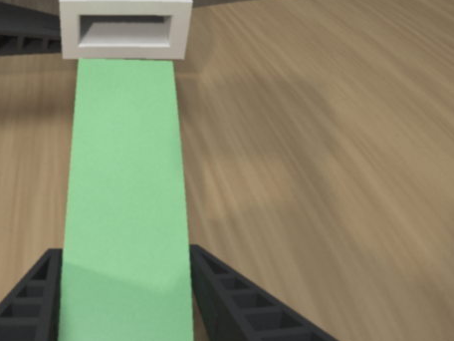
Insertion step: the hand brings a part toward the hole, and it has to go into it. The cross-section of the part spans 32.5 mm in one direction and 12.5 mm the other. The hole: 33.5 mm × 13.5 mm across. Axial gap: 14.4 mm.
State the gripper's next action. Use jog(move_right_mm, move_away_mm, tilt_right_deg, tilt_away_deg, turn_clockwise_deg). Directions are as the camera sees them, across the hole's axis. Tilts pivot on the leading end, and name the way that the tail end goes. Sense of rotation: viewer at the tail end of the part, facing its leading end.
jog(1.3, -6.8, 2, 0, 0)
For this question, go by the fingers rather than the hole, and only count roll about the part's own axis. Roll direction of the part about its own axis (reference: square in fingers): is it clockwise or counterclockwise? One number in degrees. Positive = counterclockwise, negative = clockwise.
0
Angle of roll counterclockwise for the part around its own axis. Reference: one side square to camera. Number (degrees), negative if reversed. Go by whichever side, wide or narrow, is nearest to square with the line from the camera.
-3
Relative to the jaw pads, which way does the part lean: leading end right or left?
right
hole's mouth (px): (125, 30)
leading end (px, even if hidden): (124, 70)
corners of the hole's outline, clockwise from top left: (79, 16), (172, 16), (168, 45), (79, 45)
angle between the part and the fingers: 39°
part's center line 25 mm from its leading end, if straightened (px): (128, 122)
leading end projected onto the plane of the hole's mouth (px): (122, 45)
